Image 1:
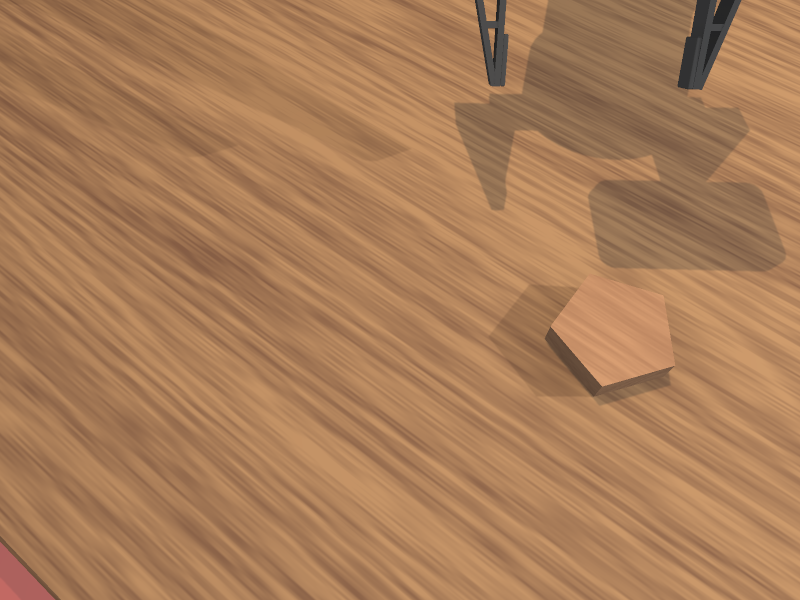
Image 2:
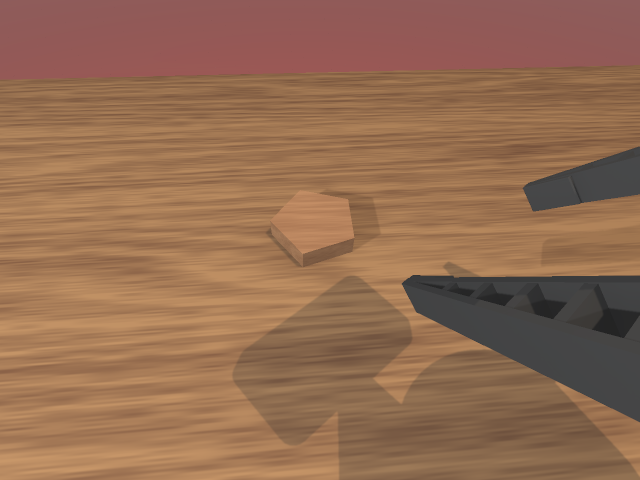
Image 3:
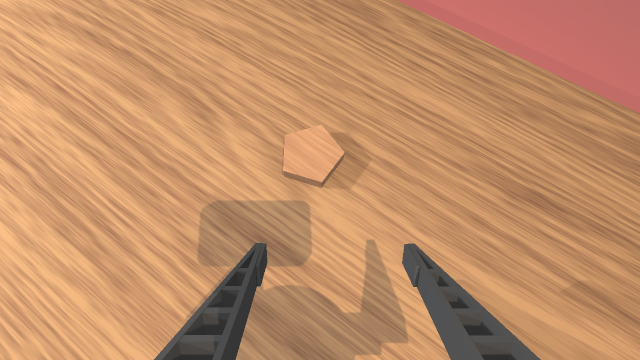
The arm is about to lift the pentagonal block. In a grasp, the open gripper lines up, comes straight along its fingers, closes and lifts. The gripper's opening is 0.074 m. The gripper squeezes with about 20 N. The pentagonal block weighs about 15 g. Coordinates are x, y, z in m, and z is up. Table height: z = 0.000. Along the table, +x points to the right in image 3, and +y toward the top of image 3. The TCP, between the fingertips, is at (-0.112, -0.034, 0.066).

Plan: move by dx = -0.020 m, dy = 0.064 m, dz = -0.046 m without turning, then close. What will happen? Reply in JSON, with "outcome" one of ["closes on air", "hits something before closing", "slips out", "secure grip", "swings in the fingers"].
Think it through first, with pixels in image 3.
Open fingertips: (256, 174) and (351, 175)
Their height above the table: 0.020 m
Way in: clear.
Between the pads: nothing. They close 0.003 m short of it.
Answer: {"outcome": "closes on air"}

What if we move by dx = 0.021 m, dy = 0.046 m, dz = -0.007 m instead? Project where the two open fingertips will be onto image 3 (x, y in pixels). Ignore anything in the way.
(308, 178) and (425, 179)

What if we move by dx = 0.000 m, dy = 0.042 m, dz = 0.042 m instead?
(258, 147) and (419, 148)

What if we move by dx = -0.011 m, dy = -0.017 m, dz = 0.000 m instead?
(243, 286) and (384, 287)
